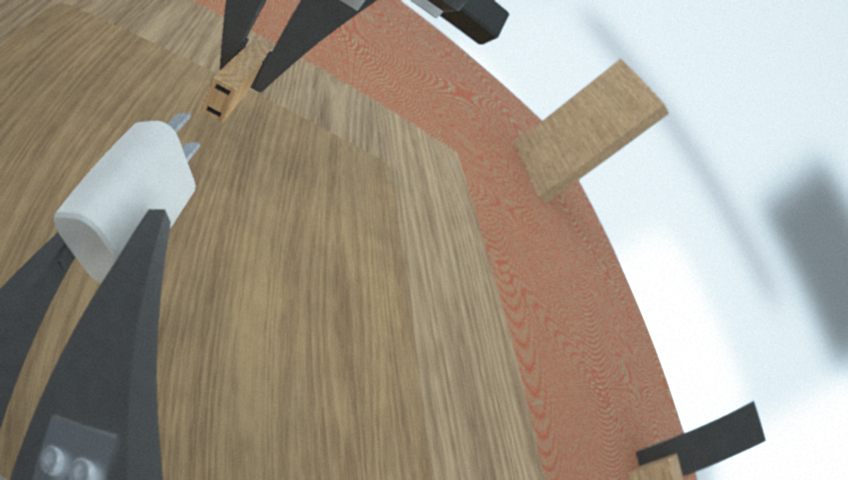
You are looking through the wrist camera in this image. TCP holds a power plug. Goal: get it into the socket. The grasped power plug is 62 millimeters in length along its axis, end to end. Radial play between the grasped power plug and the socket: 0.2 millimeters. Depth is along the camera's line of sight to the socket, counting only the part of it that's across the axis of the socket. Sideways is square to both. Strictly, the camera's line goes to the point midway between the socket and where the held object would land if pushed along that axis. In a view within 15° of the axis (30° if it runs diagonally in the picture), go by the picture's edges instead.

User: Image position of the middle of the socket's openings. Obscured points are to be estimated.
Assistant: (218, 100)
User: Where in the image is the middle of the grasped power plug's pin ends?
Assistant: (189, 129)
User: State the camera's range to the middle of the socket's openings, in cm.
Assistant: 17.9 cm
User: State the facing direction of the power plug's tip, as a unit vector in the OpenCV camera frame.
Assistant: [0.06, -0.72, 0.69]
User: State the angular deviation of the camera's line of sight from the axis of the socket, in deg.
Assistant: 38.5 degrees
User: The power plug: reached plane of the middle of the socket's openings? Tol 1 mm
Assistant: No
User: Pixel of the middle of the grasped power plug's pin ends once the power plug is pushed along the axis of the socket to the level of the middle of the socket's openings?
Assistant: (221, 92)
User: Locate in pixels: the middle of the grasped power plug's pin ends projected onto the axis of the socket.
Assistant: (186, 139)
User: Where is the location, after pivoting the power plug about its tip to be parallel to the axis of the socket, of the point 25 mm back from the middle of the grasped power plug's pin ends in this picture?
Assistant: (156, 171)
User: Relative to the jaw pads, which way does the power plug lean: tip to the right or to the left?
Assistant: Right
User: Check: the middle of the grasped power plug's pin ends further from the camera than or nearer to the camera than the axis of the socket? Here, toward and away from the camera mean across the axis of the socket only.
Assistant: Nearer
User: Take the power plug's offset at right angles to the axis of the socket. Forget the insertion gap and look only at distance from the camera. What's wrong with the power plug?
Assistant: Too close to the camera.
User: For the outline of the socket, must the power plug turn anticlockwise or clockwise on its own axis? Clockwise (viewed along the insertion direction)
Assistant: Clockwise
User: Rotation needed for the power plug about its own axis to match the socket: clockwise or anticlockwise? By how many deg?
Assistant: Clockwise, 34.8 degrees
